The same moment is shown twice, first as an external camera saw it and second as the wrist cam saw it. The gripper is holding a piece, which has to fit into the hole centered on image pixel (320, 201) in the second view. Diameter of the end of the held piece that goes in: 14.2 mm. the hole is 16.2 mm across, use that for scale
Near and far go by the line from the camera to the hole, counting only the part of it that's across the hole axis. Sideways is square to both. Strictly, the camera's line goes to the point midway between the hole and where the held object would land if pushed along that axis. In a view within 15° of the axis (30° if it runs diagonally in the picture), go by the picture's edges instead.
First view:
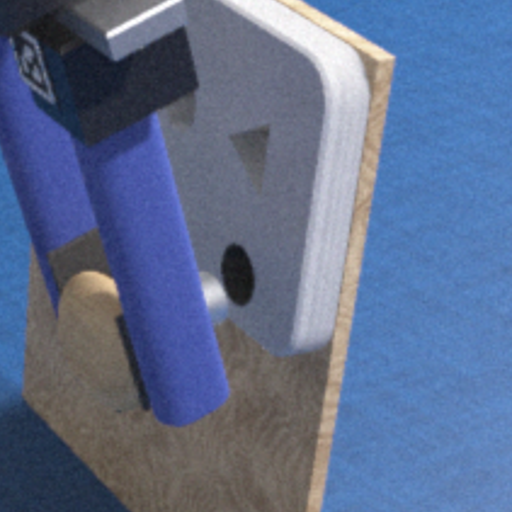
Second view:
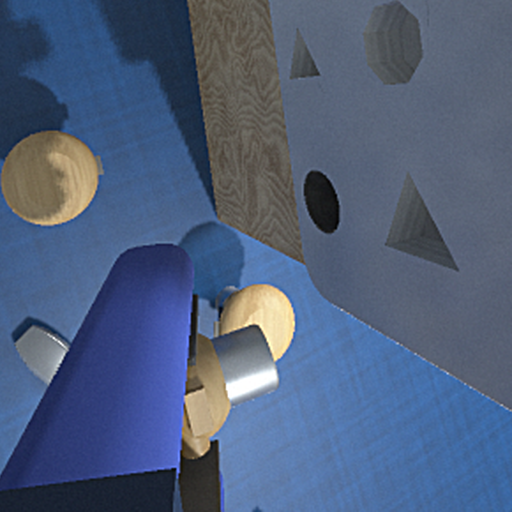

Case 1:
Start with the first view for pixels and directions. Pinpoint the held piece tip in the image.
x=211, y=297
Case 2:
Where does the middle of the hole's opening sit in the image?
x=237, y=275
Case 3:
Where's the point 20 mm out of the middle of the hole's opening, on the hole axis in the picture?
x=172, y=287
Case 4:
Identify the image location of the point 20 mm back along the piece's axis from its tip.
x=145, y=325
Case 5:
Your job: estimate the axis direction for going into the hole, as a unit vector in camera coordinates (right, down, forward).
[0.90, -0.22, 0.38]
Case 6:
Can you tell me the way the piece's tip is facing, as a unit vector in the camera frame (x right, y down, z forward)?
[0.84, -0.39, 0.37]
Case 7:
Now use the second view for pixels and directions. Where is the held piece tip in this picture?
x=266, y=355
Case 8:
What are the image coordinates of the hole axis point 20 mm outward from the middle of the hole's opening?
x=252, y=217
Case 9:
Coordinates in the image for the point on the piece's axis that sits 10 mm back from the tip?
x=225, y=370
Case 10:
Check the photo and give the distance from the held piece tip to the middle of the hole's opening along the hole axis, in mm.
26 mm
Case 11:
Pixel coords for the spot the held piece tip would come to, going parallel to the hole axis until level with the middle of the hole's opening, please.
x=362, y=322
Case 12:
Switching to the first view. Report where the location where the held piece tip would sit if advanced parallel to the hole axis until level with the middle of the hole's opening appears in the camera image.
x=300, y=280
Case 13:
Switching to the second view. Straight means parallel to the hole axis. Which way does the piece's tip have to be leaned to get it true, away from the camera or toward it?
Away
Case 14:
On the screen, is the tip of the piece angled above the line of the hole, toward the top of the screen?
Yes
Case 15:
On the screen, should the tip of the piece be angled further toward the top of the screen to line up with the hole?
No
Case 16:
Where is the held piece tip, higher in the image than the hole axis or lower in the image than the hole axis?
lower
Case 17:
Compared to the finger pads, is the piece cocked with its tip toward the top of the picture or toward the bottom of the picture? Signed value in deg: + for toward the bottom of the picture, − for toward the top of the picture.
-6
